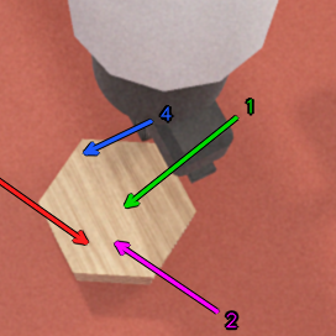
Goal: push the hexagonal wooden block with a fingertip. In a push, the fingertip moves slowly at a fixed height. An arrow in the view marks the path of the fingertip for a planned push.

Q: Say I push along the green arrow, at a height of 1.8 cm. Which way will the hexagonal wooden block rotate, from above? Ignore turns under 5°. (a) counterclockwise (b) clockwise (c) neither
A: c
